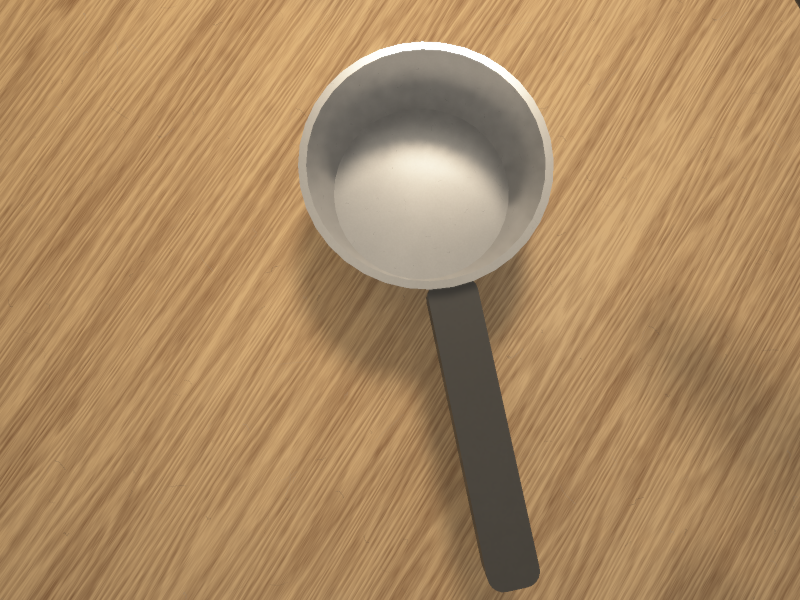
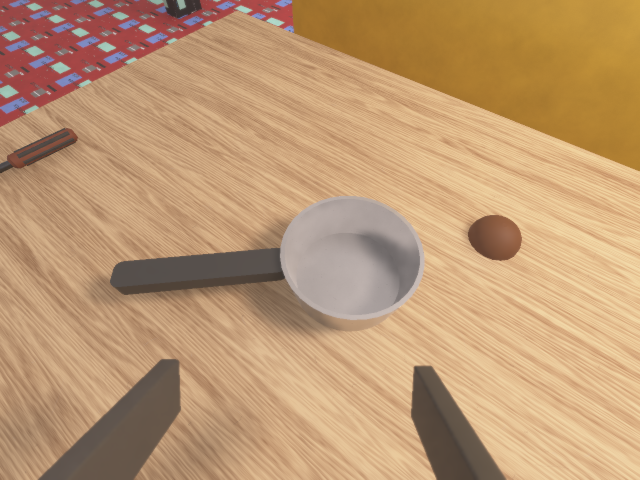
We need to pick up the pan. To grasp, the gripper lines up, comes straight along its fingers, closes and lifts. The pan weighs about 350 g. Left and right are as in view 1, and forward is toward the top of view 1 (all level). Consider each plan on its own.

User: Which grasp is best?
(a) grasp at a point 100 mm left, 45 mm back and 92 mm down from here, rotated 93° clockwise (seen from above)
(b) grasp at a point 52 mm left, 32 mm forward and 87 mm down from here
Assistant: (a)

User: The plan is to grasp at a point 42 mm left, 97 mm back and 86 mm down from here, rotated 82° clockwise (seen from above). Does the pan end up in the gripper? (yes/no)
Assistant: no

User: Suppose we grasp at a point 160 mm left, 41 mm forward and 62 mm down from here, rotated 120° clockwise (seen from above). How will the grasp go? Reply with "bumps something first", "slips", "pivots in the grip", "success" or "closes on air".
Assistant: slips

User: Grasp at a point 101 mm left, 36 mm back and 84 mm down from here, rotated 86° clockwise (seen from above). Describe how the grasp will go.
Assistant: It's held firmly, and lifts cleanly.

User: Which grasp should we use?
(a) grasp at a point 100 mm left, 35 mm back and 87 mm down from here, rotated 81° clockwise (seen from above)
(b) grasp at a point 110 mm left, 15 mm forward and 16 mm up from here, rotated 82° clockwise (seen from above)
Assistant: (a)

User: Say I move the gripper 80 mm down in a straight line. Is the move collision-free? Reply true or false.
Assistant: true

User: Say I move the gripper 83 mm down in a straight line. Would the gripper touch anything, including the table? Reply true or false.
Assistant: false
